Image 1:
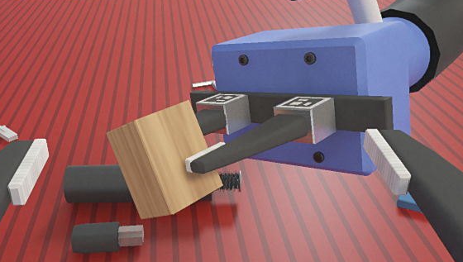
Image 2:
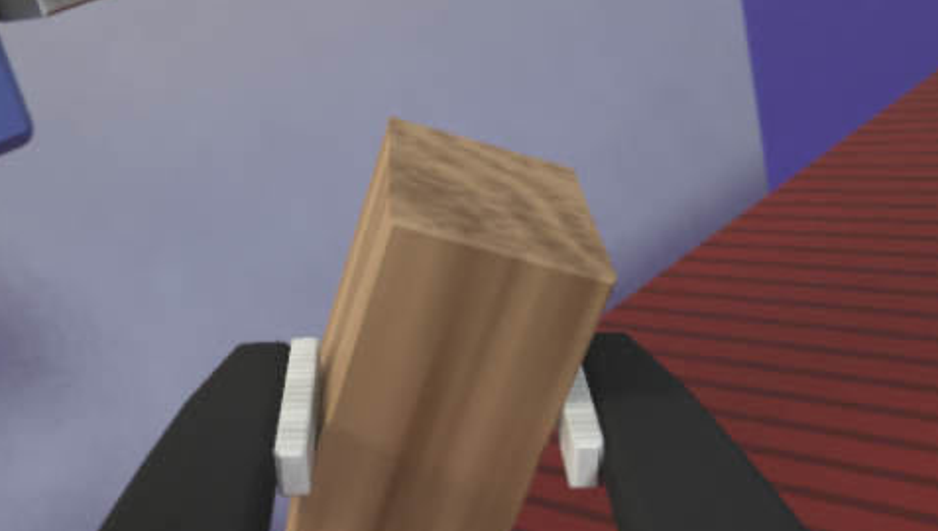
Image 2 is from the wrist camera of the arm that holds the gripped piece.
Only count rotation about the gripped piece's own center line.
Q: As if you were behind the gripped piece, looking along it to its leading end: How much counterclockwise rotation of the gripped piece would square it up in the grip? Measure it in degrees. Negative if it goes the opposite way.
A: 18
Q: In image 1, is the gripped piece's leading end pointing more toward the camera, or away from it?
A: Toward
